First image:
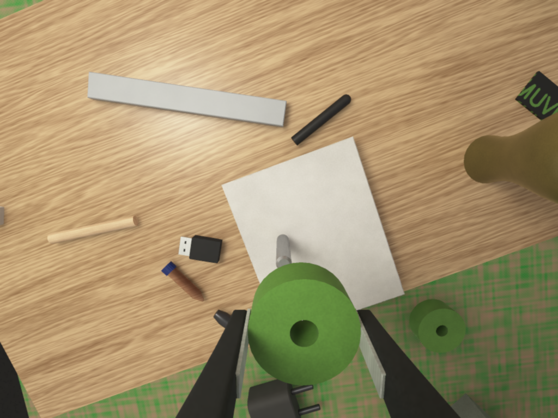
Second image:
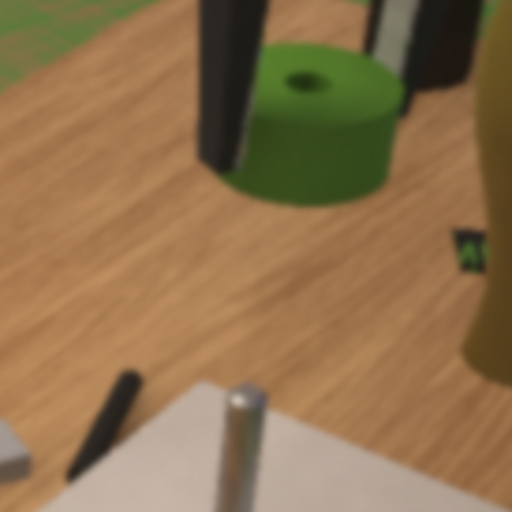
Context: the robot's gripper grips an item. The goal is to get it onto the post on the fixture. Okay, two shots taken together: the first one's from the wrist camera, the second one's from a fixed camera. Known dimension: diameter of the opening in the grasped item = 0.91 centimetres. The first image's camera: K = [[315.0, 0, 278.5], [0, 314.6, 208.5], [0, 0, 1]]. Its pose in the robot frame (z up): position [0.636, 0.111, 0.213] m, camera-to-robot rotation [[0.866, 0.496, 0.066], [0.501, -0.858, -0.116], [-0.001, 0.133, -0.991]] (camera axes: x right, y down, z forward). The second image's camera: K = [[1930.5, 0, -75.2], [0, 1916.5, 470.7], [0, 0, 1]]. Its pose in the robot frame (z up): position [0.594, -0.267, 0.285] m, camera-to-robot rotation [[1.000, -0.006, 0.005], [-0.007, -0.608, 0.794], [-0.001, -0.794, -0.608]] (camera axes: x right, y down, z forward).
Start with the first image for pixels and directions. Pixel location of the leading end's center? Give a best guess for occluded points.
[300, 308]

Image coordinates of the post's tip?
[283, 264]

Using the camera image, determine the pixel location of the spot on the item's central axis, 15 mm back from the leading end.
[303, 329]

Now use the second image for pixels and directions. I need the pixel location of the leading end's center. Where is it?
[297, 163]

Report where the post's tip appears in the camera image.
[248, 390]

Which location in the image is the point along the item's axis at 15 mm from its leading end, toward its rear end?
[306, 94]

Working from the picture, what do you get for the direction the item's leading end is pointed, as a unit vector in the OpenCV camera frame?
[0.00, 0.79, 0.61]

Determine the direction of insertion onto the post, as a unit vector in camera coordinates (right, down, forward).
[0.00, 0.79, 0.61]

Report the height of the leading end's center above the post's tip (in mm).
53 mm

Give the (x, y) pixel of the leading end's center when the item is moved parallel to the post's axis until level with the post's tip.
[268, 383]

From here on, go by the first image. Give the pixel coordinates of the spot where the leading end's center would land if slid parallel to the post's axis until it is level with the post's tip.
[294, 264]

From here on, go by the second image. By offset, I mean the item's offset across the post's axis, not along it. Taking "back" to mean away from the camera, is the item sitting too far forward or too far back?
too far back

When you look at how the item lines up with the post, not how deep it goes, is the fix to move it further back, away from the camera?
No

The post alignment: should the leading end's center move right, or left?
Left

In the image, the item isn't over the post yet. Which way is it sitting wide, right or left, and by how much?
Right, 4 mm
